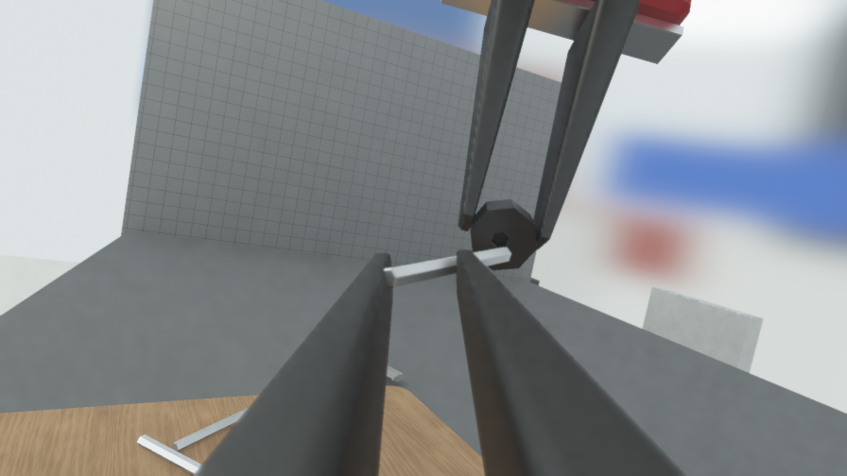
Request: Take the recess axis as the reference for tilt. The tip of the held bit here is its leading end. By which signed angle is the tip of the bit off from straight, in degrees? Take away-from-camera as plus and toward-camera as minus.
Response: +17.9°
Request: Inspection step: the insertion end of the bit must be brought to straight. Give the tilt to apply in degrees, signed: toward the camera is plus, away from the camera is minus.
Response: 17.9°
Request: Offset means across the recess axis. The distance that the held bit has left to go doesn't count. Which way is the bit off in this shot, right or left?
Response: It's off to the right.
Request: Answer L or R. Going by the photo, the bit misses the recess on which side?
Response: R
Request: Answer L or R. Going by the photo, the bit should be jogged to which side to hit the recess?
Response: L
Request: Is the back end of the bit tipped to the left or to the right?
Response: left
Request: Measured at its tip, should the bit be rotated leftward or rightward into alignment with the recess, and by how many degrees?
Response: Leftward, 30.2°
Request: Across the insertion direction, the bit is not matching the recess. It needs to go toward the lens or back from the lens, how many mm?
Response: Toward the lens, 1.9 mm.
